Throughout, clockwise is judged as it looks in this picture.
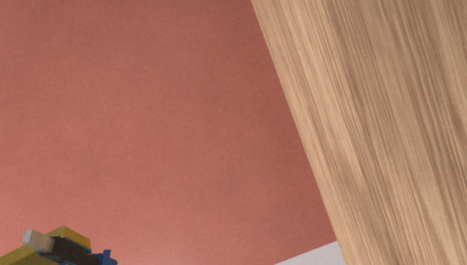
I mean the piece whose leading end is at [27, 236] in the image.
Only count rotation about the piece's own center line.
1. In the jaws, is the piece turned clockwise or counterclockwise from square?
Clockwise
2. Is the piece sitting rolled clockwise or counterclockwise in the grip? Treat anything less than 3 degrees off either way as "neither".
Clockwise
